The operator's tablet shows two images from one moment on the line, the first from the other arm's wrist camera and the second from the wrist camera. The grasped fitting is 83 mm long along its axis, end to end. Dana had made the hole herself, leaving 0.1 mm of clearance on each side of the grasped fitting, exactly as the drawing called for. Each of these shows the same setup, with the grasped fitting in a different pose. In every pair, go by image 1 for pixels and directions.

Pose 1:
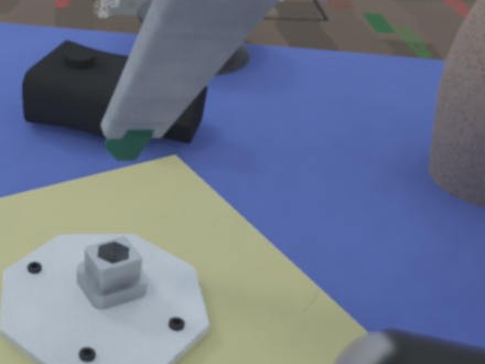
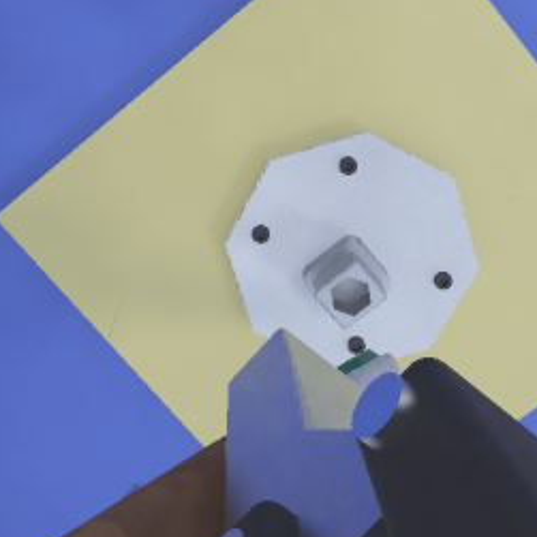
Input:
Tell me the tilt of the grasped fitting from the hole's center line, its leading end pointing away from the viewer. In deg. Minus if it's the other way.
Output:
21
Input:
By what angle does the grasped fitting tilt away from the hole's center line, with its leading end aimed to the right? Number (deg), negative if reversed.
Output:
-20
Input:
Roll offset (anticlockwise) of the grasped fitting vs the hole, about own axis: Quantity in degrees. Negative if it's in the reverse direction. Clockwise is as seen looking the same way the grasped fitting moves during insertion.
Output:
-5

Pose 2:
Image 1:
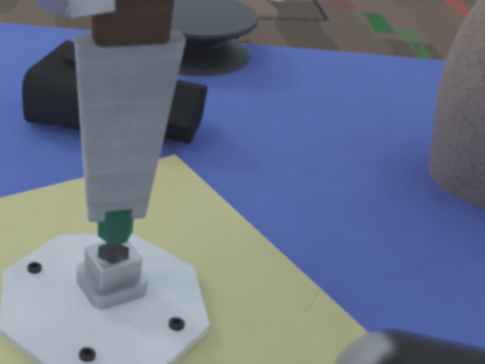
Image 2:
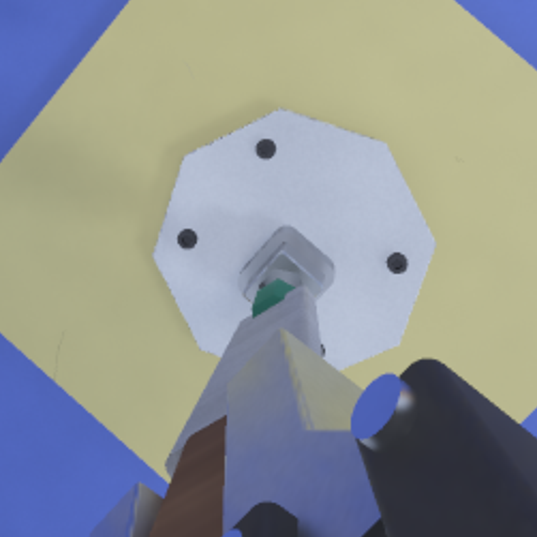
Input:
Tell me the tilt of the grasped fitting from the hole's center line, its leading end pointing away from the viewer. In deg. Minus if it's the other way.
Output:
-1
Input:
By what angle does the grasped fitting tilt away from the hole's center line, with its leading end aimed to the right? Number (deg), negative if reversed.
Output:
0
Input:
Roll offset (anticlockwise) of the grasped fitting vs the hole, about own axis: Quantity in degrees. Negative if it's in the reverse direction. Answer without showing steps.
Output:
-16

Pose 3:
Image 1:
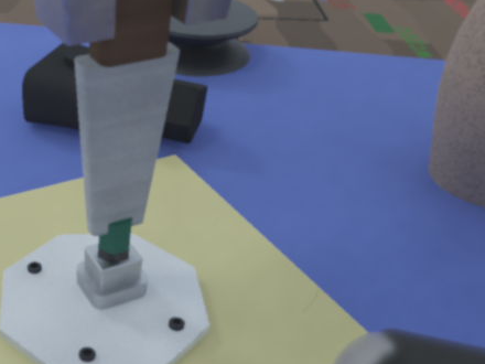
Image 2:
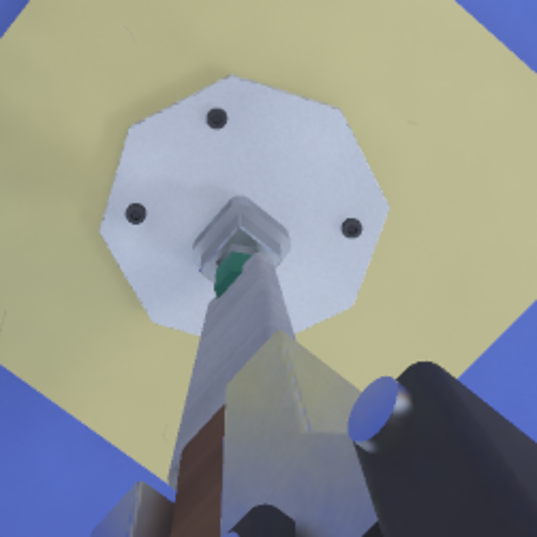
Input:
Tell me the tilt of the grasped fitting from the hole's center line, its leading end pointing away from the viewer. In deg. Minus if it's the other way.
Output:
0
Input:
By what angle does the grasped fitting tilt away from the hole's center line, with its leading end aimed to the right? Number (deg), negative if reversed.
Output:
0
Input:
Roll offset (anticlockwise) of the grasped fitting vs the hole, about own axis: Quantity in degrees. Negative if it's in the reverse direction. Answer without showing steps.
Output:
0
